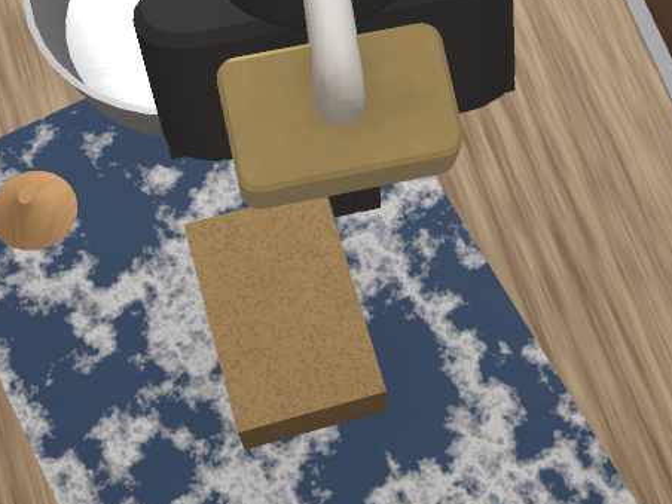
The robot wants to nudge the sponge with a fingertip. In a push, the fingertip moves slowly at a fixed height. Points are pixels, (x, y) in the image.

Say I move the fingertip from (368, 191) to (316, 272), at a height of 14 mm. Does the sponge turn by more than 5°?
Yes
